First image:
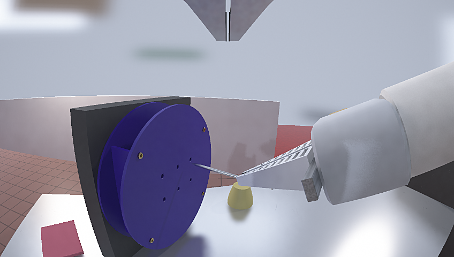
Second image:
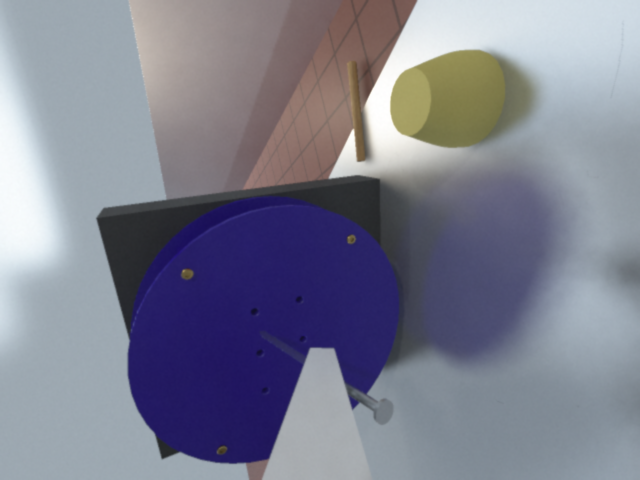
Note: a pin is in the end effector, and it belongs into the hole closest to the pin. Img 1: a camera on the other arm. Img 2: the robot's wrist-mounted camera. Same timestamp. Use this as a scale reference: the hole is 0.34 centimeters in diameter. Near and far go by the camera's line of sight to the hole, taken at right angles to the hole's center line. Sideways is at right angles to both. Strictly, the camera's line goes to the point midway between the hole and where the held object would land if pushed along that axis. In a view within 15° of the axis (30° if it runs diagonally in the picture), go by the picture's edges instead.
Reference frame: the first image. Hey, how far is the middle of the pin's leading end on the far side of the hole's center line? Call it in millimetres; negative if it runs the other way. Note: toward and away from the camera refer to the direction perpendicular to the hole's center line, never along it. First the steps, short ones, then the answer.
The first image: leading end at (191,163), hole at (190,159)
The second image: leading end at (259,331), hole at (254,312)
Let g be the gap along the axis, d the offset away from the first image's camera, and s the offset downward in the first image
s ≈ 3.1 mm
In the first image it looks 1.0 mm out along the axis: 0.88 g + 0.48 d = 1.0
In the second image it looks 8.2 mm out along the axis: 0.51 g - 0.61 d + 0.6 s = 8.2
Solving: g = 4.7 mm, d = -6.5 mm
Final answer: -6.5

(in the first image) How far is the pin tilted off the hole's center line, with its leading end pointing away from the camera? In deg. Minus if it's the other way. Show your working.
If it were straight, the pin would be seen about 62° from end-on
It's seen about 76° from end-on
Its back end leans 76 - 62 = 14° away from the camera, so its leading end points toward the camera
Final answer: -14

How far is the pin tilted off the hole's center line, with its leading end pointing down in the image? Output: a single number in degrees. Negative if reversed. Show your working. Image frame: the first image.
Leading end at (191,163)
30 mm back along its center line: (222,172)
If it were straight, that would be at (221,169)
The difference has a component of 2.7 px down in the image
At about 1.14 px/mm, that's 2.7 / 1.14 = 2.4 mm
Its back end leans asin(2.4 / 30) = 5° that way, so its leading end points up in the image
Final answer: -5

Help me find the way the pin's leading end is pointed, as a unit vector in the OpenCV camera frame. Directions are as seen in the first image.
[-0.96, -0.26, 0.13]

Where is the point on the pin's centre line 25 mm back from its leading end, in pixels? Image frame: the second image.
(286,348)

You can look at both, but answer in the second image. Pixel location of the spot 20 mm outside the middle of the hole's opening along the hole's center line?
(268,334)

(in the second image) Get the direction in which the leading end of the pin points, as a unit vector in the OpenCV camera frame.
[-0.55, -0.04, 0.83]

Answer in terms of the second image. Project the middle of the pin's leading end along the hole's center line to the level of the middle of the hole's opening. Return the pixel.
(257,326)

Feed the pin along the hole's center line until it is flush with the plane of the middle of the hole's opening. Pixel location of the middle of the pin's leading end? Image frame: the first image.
(186,162)
